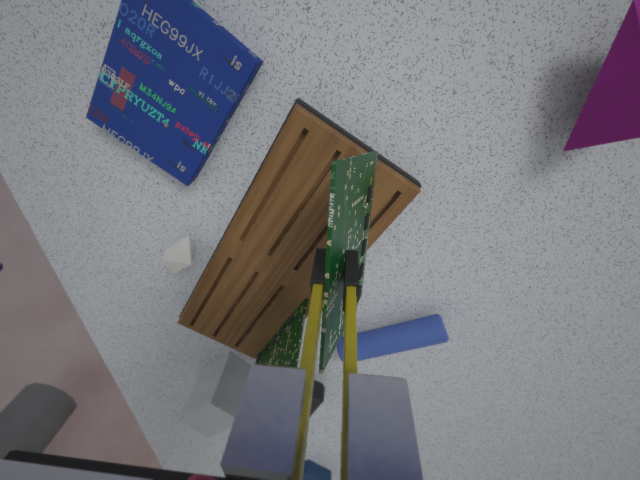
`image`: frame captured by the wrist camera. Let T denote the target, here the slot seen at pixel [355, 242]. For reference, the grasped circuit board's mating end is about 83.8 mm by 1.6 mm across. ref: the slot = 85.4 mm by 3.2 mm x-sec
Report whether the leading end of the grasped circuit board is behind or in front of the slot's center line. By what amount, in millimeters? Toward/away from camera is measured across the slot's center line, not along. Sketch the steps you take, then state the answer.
Leading end at (367, 229), slot at (355, 242)
Gap along the axis ≈ 18.9 mm
Pushed straight in, it lands at (366, 213)
Its miss has a component of 27.9 px toward the viewer
Scale that way ≈ 1.38 px/mm
Offset = 27.9 / 1.38 = 20.2 mm
Answer: 20.2 mm in front

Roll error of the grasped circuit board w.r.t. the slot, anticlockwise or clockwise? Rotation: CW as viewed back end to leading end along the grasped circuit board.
Anticlockwise

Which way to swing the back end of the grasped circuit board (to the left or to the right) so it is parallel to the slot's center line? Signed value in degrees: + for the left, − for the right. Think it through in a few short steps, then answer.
Leading end at (367, 229)
50 mm back along its center line: (341, 263)
If it were straight, that would be at (375, 288)
The difference has a component of 31.4 px to the left
At about 2.45 px/mm, that's 31.4 / 2.45 = 12.8 mm
Its back end leans asin(12.8 / 50) = 15° that way, so its leading end points to the right
Answer: -15

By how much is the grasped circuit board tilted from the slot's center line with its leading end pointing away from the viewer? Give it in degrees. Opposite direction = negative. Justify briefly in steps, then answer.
Leading end at (367, 229)
50 mm back along its center line: (341, 263)
If it were straight, that would be at (375, 288)
The difference has a component of 22.7 px toward the viewer
At about 1.92 px/mm, that's 22.7 / 1.92 = 11.8 mm
Its back end leans asin(11.8 / 50) = 14° that way, so its leading end points away from the viewer
Answer: 14
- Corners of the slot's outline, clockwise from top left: (397, 190), (401, 193), (322, 284), (318, 282)
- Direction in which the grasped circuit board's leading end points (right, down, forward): [0.38, -0.31, 0.87]
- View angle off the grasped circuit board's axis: 20°
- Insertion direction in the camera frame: [0.09, -0.52, 0.85]
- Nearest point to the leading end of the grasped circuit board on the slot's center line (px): (356, 259)
